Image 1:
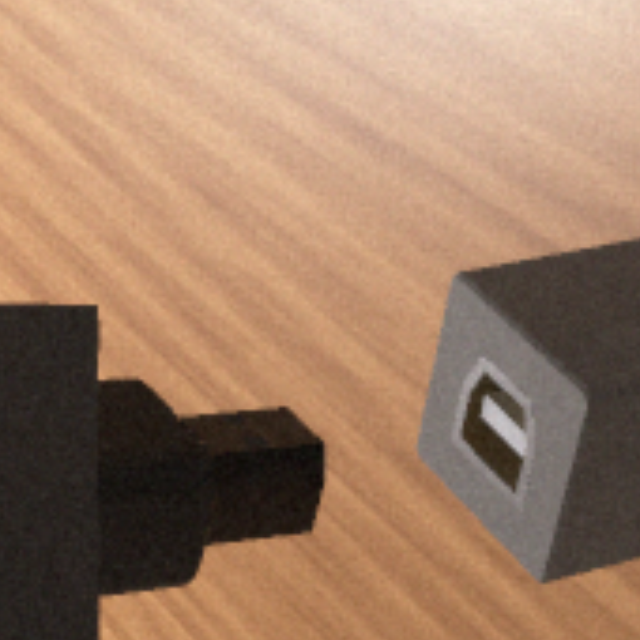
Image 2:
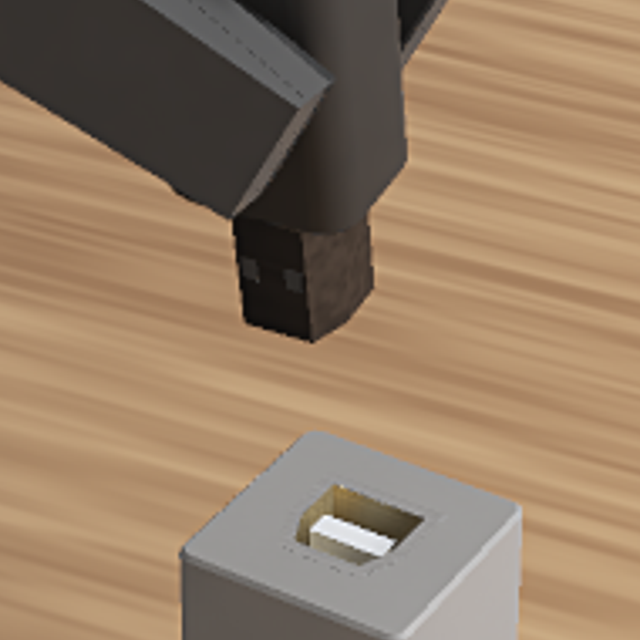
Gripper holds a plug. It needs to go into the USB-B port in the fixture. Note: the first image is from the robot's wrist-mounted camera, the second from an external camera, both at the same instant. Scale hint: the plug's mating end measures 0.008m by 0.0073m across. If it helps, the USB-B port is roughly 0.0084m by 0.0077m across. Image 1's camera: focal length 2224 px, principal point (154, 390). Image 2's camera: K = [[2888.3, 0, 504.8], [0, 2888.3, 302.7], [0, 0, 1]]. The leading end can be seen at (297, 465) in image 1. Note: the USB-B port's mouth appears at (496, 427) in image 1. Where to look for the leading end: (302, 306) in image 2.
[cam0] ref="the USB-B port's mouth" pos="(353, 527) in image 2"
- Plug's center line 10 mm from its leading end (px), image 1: (187, 477)
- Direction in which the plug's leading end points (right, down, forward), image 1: [0.86, -0.07, 0.50]
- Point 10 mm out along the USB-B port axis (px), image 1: (395, 450)
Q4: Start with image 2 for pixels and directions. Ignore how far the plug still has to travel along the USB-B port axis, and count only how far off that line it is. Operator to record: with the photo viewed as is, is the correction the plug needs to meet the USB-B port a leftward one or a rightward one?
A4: Rightward
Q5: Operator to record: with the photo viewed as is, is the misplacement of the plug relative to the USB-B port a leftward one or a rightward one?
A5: Leftward
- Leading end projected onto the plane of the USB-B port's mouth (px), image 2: (304, 537)
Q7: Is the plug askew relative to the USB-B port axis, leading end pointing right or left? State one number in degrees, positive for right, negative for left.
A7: +4
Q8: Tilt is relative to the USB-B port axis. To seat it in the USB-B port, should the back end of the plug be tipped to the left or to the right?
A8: right
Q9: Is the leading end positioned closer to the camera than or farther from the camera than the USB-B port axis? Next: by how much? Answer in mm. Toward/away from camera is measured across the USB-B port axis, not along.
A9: 1.2 mm closer
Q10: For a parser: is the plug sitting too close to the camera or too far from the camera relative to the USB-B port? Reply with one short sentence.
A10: It is too close to the camera.
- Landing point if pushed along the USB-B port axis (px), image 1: (520, 415)
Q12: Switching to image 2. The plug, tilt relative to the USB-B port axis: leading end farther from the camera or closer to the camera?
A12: Farther
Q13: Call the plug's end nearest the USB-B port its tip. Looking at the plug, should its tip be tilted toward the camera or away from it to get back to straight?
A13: toward
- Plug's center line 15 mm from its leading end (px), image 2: (285, 139)
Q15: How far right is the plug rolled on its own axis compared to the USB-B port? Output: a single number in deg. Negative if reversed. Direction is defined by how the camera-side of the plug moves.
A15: +4
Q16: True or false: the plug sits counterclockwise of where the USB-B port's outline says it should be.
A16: True.
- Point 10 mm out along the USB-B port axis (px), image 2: (353, 421)
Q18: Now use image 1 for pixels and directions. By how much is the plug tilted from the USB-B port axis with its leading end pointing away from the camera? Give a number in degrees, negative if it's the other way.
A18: +5
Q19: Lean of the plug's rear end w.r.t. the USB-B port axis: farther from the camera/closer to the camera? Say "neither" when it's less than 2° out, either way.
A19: Closer
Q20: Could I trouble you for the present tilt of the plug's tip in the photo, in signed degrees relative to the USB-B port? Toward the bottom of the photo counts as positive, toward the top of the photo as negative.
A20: +5°
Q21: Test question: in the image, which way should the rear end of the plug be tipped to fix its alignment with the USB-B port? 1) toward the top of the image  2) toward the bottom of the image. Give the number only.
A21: 2
